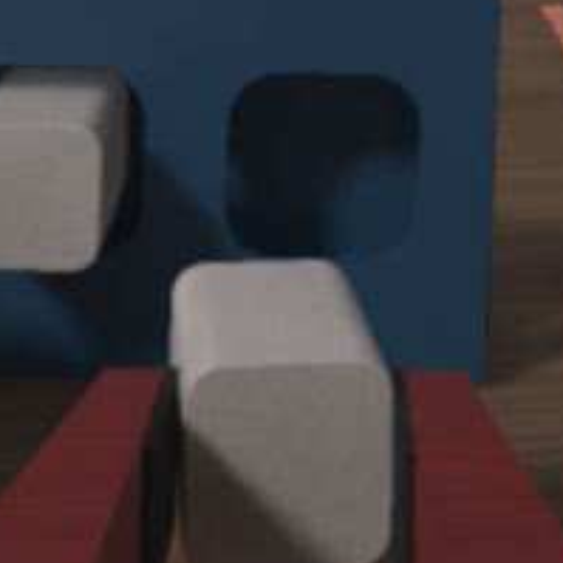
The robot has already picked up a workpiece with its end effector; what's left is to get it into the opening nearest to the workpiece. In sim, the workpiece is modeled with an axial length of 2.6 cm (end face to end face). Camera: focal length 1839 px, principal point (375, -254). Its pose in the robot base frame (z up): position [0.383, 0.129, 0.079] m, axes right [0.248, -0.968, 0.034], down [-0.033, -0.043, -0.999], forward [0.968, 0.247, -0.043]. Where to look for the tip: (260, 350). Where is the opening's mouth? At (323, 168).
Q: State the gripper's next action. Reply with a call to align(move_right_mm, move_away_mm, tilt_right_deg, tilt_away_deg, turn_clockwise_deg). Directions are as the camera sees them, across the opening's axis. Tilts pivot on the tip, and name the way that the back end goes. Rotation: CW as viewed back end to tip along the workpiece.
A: align(5.4, -3.1, -6, 3, 1)

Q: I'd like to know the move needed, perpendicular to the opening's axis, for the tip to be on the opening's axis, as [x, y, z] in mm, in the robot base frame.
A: [1.5, -5.2, 3.1]

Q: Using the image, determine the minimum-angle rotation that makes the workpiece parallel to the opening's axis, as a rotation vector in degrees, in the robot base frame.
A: [1, -3, -6]

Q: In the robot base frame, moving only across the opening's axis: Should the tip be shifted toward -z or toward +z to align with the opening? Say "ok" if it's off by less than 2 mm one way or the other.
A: +z
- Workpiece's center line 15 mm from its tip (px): (275, 412)
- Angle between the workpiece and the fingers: 7 degrees
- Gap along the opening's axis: 45.8 mm
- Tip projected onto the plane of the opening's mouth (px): (273, 195)
